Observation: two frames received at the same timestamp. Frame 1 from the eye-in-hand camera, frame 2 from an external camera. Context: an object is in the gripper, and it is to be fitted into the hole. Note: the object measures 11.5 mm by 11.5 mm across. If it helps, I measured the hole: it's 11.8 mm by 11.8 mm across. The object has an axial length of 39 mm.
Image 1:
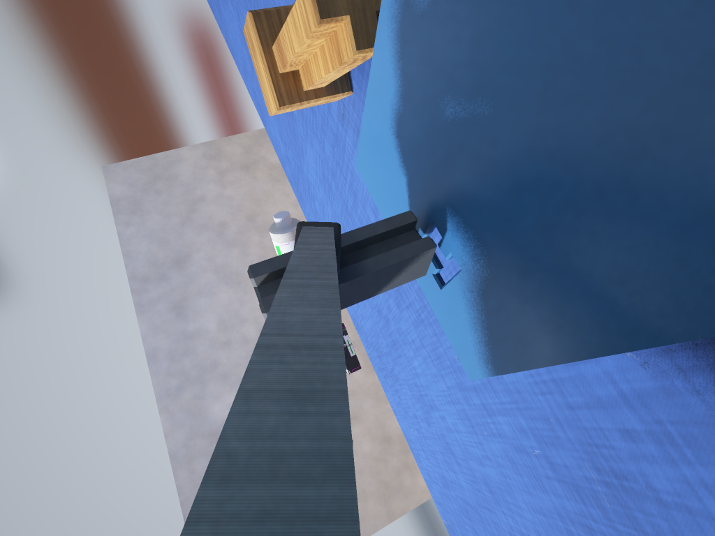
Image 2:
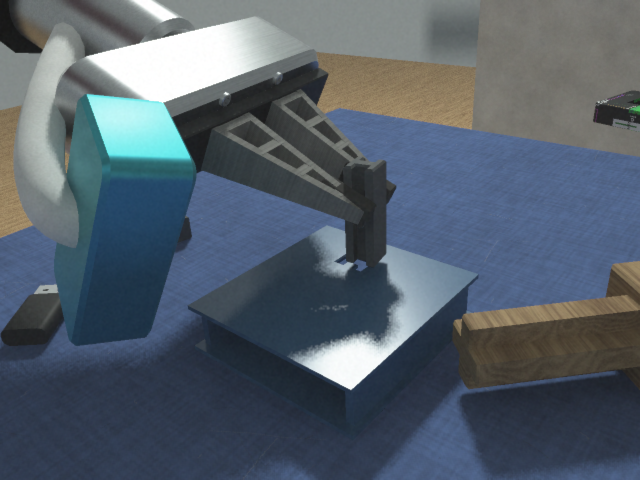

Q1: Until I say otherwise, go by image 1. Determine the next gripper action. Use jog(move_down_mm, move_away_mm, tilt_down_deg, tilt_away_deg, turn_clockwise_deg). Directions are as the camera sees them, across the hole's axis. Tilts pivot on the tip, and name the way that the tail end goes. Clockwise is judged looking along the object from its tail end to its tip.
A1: jog(4.6, -1.0, 0, 0, 11)
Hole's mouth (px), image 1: [436, 257]
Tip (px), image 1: [420, 242]
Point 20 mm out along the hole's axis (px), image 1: [360, 287]
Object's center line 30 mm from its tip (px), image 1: [300, 288]
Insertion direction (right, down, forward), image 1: [0.90, -0.34, 0.27]
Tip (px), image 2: [366, 259]
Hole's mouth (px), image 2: [357, 259]
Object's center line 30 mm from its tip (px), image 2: [365, 186]
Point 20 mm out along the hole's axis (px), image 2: [356, 212]
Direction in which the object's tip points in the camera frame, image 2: [0.05, 0.89, 0.45]
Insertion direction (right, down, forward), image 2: [0.05, 0.89, 0.45]
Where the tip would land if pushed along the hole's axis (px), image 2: [366, 263]
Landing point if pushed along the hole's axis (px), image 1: [427, 239]
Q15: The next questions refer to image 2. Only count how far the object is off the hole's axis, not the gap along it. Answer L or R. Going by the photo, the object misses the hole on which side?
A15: R
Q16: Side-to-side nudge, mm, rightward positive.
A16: -3.6 mm
